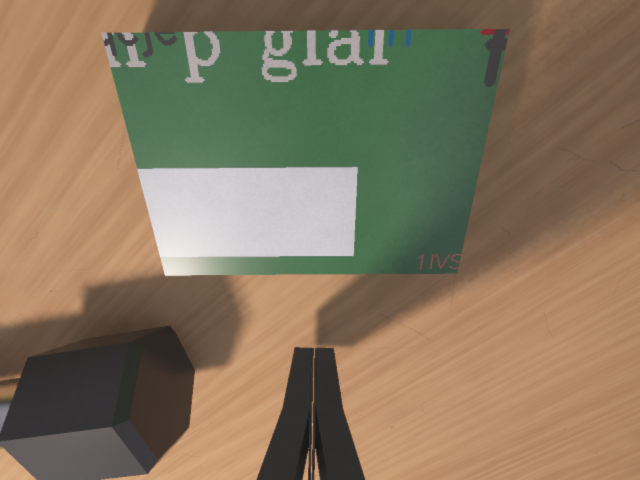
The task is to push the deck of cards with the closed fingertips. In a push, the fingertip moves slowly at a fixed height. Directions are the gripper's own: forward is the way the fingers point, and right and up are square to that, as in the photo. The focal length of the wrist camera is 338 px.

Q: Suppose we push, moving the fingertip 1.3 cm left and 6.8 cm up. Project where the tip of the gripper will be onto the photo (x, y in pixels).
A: [273, 197]

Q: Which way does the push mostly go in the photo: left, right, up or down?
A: up

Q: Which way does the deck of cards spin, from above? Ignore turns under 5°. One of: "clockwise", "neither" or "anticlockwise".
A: clockwise
